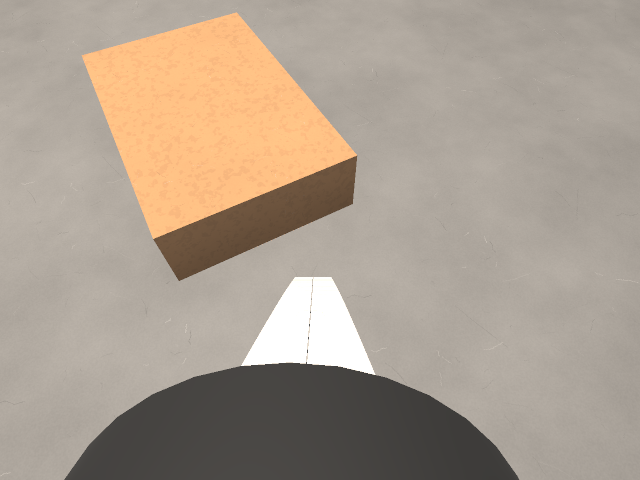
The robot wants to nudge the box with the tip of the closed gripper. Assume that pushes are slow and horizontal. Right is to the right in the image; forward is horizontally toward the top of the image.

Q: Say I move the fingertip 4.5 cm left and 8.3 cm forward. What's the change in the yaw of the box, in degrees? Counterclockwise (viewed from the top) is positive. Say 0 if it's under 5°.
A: 0
